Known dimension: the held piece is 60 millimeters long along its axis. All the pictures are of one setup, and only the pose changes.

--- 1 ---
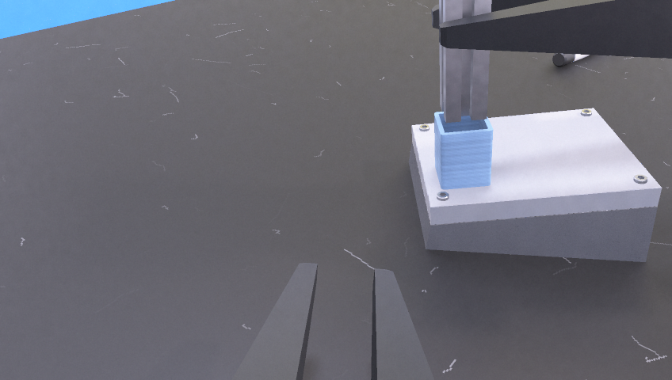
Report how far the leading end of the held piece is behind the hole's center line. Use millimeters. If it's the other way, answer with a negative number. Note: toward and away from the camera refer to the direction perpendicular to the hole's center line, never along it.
0.0
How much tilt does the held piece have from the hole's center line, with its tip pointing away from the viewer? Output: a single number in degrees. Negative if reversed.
0.0
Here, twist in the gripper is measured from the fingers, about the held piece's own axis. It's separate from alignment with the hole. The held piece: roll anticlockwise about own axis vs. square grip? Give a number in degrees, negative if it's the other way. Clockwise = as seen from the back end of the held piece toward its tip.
0.0
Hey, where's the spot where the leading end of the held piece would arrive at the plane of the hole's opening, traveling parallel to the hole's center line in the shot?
(462, 121)
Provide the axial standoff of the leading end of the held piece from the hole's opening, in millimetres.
3.8

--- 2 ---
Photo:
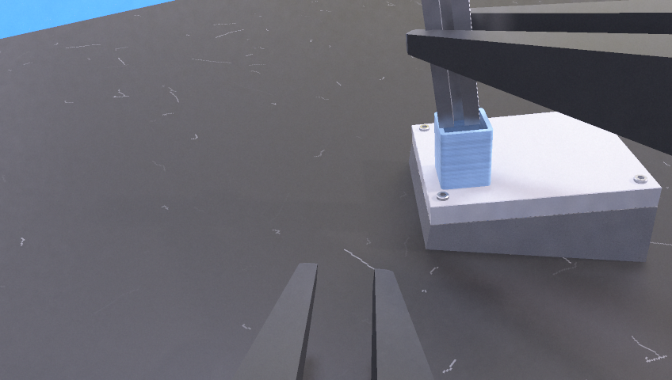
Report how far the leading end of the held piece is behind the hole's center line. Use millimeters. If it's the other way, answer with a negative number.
1.4
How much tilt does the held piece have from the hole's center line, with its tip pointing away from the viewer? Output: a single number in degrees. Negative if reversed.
4.6
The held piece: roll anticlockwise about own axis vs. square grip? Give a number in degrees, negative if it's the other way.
29.5
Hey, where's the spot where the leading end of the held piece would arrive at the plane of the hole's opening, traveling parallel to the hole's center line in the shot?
(459, 119)
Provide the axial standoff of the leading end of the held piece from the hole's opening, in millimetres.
1.5

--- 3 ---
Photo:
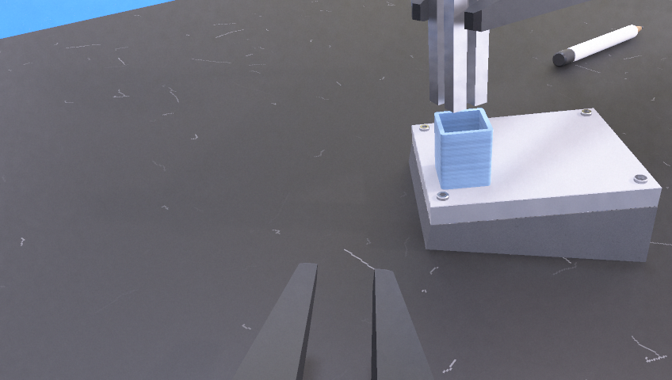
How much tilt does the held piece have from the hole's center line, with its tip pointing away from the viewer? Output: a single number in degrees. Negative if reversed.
-2.7
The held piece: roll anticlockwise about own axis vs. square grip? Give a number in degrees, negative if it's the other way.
-18.6
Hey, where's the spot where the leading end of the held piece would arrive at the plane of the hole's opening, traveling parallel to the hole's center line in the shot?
(457, 121)
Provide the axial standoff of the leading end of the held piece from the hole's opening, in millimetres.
8.3

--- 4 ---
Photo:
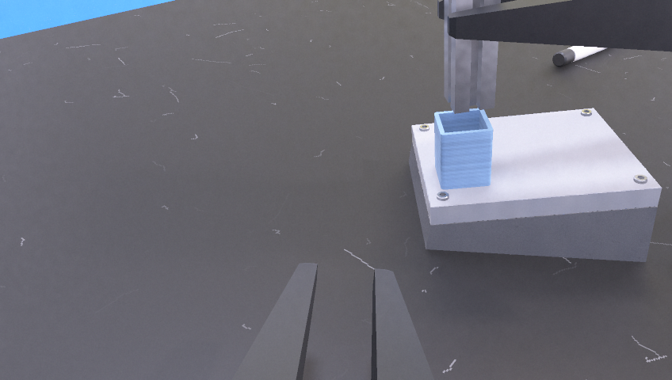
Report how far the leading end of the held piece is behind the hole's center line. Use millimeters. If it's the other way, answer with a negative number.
2.9
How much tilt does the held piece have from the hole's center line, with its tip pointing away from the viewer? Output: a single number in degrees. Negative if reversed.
2.2
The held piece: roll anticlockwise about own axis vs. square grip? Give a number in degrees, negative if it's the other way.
4.4
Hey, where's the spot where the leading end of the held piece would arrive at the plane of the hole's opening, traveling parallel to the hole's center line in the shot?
(468, 117)
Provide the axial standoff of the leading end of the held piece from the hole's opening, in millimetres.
6.6

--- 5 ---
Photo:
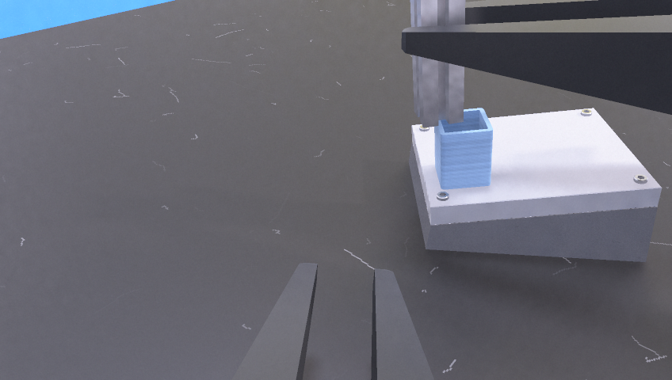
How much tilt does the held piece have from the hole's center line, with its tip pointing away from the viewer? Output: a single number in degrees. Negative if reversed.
-0.1
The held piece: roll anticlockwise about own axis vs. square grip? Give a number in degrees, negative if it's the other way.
25.6
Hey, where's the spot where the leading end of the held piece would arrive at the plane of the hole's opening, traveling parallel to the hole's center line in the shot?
(438, 123)
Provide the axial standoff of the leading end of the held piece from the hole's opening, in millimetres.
2.9

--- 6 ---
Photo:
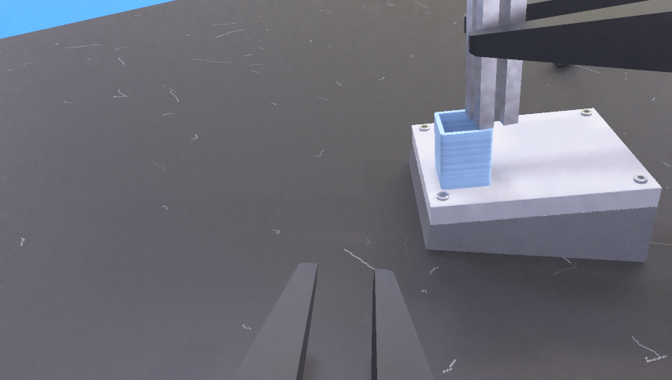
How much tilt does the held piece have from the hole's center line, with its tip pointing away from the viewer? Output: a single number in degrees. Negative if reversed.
0.5
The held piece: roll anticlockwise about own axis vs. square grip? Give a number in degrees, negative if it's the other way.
15.3
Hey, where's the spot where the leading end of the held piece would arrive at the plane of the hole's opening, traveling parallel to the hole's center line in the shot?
(490, 118)
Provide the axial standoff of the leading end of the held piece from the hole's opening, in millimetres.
0.2

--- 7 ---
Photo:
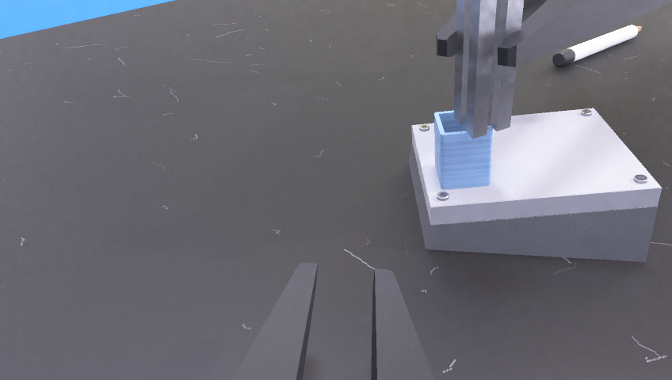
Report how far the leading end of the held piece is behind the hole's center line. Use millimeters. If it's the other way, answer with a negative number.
-5.2
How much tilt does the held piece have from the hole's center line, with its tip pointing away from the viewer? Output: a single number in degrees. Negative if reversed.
9.6
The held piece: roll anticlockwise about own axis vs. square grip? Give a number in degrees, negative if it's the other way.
-32.4
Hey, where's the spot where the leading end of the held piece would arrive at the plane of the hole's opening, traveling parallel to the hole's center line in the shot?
(481, 127)
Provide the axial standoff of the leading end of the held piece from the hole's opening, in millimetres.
2.3

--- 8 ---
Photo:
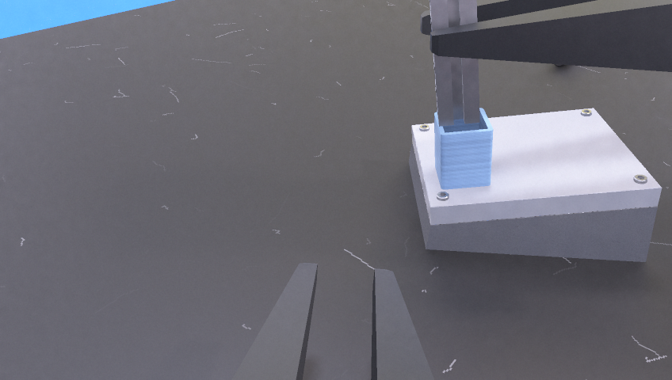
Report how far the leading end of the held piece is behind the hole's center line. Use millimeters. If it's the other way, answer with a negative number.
0.7
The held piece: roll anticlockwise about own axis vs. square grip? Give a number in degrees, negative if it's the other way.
-7.8
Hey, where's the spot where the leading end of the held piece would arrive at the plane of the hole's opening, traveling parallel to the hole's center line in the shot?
(457, 120)
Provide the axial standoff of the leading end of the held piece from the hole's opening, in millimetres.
2.0
